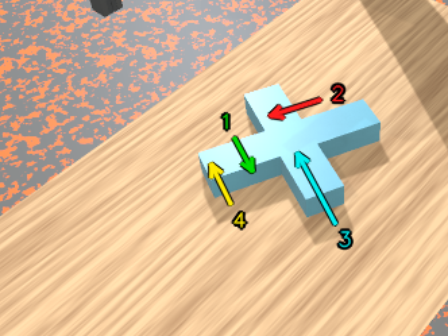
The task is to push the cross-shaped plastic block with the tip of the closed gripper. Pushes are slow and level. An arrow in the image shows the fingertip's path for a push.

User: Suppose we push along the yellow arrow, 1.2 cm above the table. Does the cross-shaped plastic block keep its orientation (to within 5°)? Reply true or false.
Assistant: false
